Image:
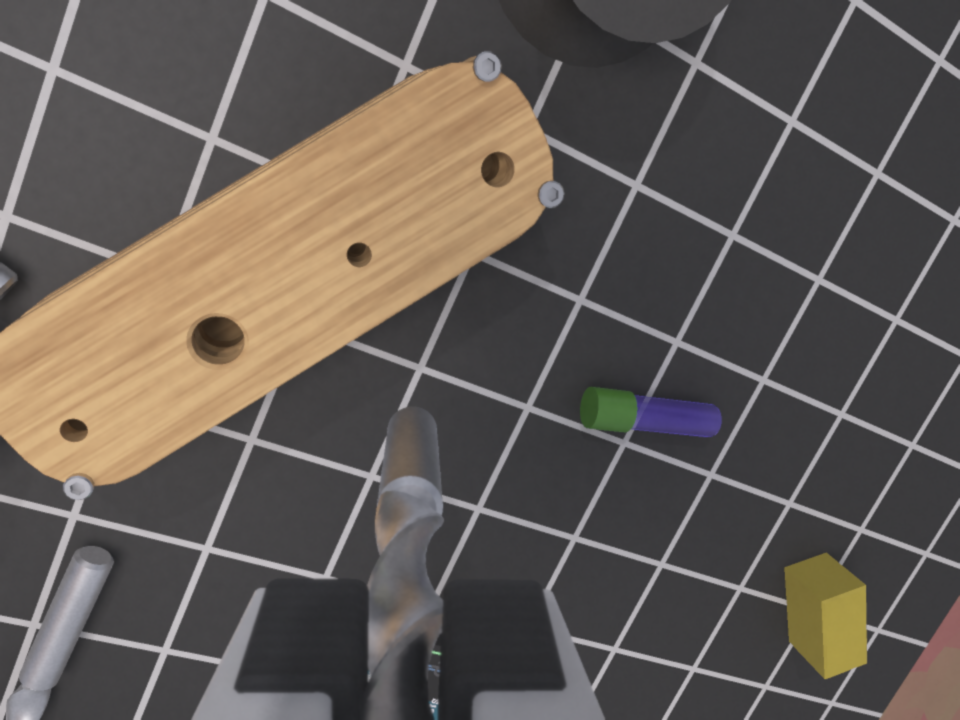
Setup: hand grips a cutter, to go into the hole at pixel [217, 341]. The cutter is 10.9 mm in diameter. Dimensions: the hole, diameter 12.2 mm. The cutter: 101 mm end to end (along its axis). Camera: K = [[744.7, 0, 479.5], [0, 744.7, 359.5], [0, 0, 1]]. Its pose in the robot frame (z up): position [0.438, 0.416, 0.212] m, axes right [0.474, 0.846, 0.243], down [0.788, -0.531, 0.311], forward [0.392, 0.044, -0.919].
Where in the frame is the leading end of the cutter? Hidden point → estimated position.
(412, 428)

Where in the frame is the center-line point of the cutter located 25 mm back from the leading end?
(411, 467)

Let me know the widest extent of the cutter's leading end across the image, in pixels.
39

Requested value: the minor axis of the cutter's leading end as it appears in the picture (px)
37

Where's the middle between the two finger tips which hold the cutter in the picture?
(404, 651)

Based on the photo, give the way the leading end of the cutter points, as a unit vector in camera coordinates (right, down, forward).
[-0.08, -0.20, 0.98]

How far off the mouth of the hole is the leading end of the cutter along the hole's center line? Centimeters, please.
2.9 cm

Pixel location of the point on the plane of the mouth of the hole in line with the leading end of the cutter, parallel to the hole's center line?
(394, 384)

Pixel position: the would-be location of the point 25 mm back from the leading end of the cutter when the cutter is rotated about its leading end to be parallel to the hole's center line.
(433, 480)

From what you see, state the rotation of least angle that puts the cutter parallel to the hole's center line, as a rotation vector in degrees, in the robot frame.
[-5, 11, 0]

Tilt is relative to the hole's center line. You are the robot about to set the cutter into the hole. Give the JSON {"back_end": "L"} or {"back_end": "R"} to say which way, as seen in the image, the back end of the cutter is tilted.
{"back_end": "L"}

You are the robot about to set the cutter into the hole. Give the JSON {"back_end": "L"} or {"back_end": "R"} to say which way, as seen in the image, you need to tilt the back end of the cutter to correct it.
{"back_end": "R"}

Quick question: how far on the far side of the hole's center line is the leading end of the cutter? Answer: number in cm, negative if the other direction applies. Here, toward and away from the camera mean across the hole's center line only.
1.6

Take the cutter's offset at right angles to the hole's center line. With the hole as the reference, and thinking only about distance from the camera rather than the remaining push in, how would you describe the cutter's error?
Further from the camera than the target

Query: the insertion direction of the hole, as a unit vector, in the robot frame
[0.00, 0.00, -1.00]

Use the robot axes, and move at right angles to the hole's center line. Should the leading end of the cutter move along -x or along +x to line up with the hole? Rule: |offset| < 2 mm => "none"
-x

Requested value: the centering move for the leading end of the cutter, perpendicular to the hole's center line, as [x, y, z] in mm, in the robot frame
[-33.4, -29.3, 0.0]

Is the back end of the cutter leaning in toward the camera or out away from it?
toward
